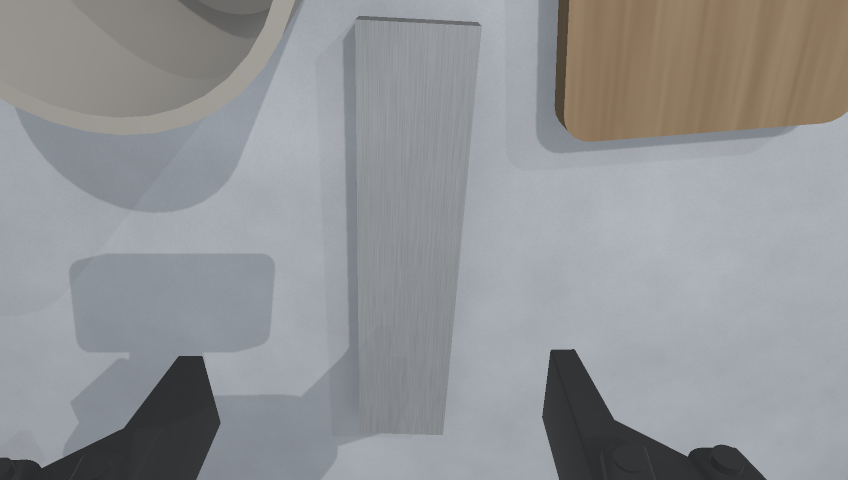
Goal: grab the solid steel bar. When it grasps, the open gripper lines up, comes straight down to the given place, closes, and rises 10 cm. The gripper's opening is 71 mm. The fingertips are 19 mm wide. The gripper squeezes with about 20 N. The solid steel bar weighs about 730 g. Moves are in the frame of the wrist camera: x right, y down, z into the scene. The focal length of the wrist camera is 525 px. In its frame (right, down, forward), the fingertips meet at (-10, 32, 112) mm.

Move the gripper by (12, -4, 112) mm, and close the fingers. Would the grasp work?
Yes.

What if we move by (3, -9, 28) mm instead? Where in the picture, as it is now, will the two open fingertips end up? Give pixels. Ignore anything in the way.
(266, 327) and (534, 322)

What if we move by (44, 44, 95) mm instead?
(420, 432) and (600, 429)

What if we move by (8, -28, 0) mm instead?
(250, 259) and (584, 254)

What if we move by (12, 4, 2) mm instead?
(269, 407) and (598, 402)

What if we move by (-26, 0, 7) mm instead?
(110, 382) and (425, 377)

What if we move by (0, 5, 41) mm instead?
(269, 366) and (513, 362)
